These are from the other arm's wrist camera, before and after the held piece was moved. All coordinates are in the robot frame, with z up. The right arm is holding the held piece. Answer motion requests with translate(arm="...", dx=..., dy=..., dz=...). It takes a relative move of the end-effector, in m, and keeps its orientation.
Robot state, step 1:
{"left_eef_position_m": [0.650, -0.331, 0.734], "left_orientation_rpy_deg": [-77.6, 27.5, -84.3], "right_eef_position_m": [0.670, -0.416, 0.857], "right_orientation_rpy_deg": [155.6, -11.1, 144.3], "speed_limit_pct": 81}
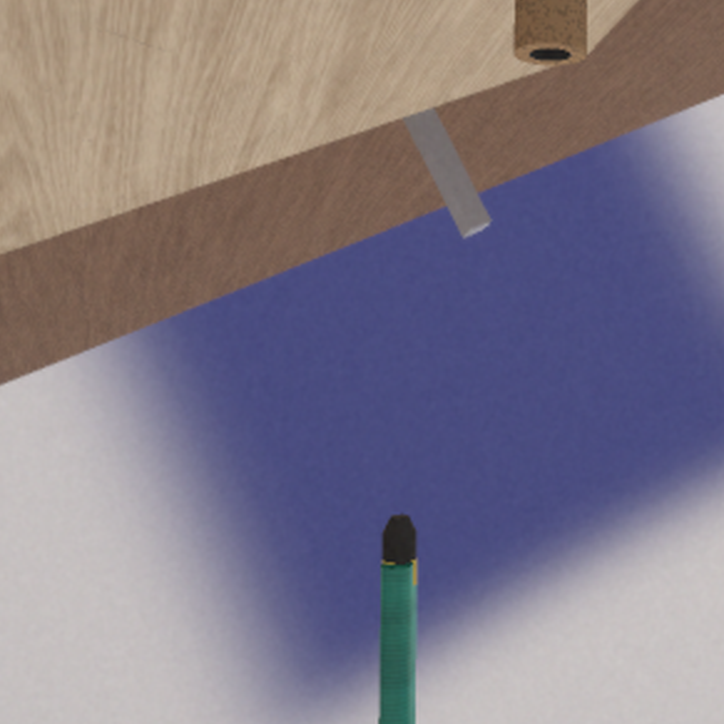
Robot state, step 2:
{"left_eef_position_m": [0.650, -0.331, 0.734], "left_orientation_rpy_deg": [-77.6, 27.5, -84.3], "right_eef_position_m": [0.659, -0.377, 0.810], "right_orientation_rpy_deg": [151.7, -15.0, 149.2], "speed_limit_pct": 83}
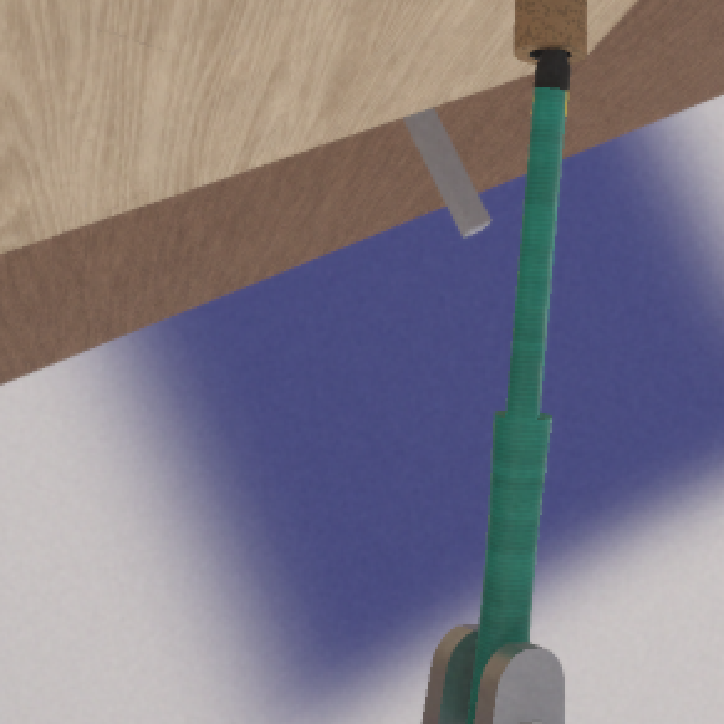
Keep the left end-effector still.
translate(arm="left", dx=0.000, dy=0.000, dz=0.000)
